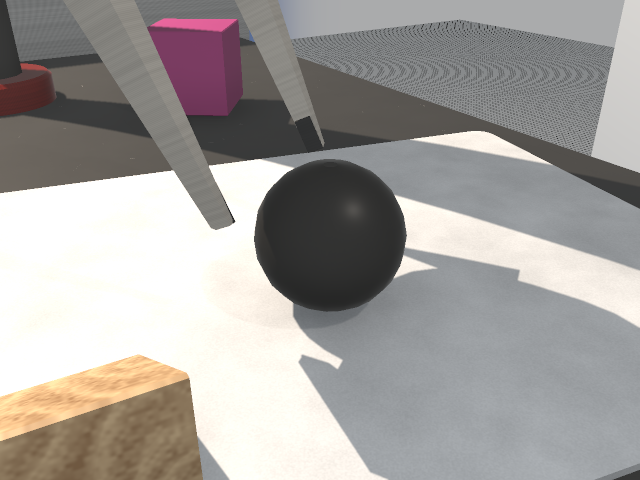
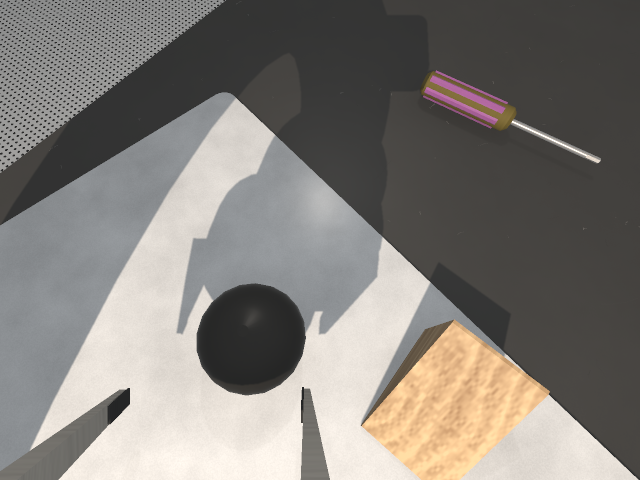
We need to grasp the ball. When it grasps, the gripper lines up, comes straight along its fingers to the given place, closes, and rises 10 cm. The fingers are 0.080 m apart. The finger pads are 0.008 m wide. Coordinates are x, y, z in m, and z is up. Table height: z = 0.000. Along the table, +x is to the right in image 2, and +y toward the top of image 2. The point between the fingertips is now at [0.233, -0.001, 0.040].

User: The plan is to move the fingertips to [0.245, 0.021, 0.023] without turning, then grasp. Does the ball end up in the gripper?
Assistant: Yes.

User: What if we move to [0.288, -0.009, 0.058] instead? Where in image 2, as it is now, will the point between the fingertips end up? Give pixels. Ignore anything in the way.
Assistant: [337, 421]

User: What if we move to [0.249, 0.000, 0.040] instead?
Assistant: [250, 395]

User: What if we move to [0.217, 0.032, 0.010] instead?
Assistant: [210, 330]
